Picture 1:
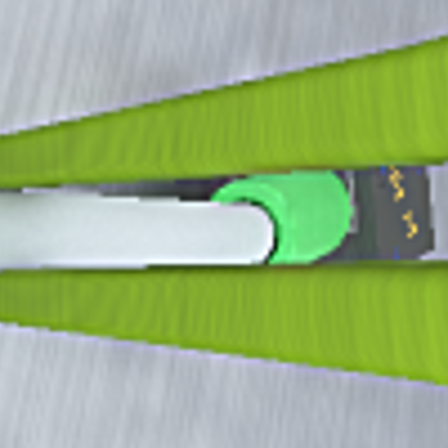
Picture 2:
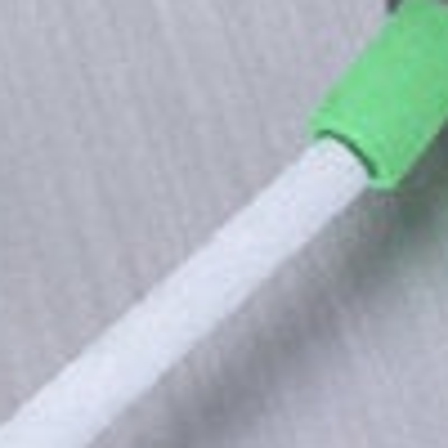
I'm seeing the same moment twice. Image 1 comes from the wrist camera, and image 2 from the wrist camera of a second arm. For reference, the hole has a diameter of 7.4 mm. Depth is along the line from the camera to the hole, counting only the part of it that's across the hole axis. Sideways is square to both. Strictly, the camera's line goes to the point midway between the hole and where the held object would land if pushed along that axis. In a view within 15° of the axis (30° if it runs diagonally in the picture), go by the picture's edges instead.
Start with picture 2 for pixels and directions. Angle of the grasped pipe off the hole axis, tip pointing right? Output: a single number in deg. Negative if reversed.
+9
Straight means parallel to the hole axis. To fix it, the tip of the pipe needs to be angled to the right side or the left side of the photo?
It needs to be angled to the left side.
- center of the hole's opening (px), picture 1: (247, 232)
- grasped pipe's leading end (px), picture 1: (245, 235)
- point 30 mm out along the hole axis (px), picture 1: (122, 284)
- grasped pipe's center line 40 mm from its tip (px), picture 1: (65, 231)
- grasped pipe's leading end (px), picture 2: (346, 160)
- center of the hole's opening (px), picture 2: (349, 155)
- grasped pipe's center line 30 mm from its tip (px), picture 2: (115, 370)
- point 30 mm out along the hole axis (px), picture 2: (157, 393)
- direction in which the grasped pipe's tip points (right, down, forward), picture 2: [0.64, -0.63, 0.43]
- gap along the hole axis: 0.6 mm
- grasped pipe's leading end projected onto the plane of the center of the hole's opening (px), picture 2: (350, 155)
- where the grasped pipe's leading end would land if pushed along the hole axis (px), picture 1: (247, 234)
